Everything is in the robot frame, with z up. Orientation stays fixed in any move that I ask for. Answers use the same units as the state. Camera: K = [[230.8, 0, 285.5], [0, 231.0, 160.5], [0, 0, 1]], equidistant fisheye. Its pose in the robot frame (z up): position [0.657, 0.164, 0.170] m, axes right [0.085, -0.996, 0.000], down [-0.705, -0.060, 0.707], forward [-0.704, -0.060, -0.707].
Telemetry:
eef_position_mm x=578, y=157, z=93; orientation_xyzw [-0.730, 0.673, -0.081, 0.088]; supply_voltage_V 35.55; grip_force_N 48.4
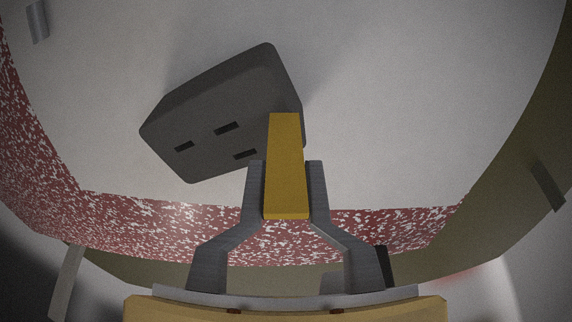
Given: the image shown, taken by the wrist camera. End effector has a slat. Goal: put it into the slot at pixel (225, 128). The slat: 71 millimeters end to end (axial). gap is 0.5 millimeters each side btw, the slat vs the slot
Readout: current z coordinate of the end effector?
93 mm

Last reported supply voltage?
35.55 V

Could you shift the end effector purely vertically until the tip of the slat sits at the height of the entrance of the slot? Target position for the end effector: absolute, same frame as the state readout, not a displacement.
x=578, y=157, z=91
